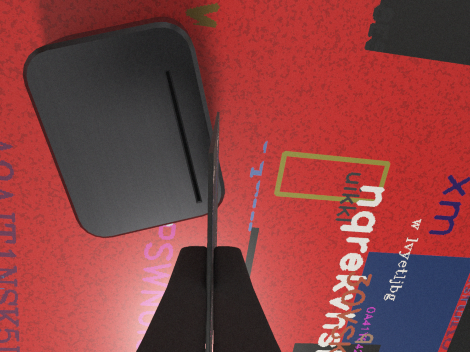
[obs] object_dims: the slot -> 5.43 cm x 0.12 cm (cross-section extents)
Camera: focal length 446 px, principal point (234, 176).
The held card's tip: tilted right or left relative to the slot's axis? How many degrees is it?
5 degrees right
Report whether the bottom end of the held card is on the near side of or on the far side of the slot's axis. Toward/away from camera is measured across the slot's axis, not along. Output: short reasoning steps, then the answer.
Tip at (216, 184), slot at (184, 140)
Gap along the axis ≈ 13.9 mm
Pushed straight in, it lands at (213, 170)
Its miss has a component of 34.4 px to the far side
Scale that way ≈ 2.37 px/mm
Offset = 34.4 / 2.37 = 14.5 mm
Final answer: far side
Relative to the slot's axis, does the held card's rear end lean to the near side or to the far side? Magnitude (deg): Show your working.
Tip at (216, 184)
50 mm back along its center line: (213, 229)
If it were straight, that would be at (235, 257)
The difference has a component of 29.1 px to the near side
At about 3.19 px/mm, that's 29.1 / 3.19 = 9.1 mm
Its rear end leans asin(9.1 / 50) = 10° that way, so its tip points to the far side
Final answer: 10 degrees to the near side
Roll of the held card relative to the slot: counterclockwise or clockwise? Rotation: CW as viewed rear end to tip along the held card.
clockwise
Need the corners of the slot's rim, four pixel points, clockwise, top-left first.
(166, 74), (169, 74), (200, 199), (197, 199)
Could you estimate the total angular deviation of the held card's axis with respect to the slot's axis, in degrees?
12
